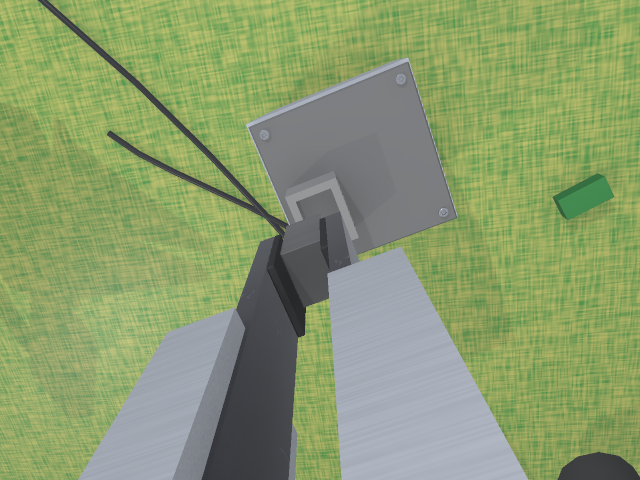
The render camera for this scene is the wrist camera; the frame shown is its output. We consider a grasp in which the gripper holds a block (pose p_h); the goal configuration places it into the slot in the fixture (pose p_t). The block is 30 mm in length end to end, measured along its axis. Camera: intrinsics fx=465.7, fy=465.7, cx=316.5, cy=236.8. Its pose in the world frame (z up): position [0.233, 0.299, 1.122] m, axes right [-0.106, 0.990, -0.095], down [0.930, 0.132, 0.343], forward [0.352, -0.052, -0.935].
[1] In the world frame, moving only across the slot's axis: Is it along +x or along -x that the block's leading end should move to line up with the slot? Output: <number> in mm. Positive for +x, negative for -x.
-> -0.9
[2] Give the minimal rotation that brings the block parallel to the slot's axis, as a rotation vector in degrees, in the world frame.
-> [0, 0, 0]
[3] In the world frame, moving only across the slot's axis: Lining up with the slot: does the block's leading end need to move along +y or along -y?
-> +y
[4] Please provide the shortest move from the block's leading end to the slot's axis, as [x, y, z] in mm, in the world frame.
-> [-0.9, 3.7, -0.4]
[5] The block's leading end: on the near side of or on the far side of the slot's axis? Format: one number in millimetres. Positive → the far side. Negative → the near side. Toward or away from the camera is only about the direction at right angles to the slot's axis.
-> 0.4
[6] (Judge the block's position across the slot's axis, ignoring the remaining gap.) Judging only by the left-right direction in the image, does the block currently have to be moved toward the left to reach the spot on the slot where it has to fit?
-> No
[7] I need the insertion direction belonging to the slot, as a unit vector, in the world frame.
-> [0.05, -0.10, -0.99]
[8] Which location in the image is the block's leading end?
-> (313, 242)
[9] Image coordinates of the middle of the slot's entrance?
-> (322, 217)
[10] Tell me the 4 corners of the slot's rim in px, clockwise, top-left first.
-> (295, 201), (330, 188), (348, 233), (314, 246)
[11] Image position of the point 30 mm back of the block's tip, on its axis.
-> (312, 274)
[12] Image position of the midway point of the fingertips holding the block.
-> (312, 257)
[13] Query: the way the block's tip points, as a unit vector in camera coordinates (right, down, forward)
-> [0.00, -0.31, 0.95]
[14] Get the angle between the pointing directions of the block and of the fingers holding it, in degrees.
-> 0.3°
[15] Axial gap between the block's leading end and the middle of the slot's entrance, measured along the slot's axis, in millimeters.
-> 31.6 mm
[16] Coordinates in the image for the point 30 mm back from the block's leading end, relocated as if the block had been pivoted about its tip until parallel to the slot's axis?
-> (313, 274)
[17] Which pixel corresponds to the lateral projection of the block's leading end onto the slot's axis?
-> (323, 241)
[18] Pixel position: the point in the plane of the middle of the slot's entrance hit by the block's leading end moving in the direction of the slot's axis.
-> (313, 219)
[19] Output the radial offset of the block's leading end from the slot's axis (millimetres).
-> 3.8 mm
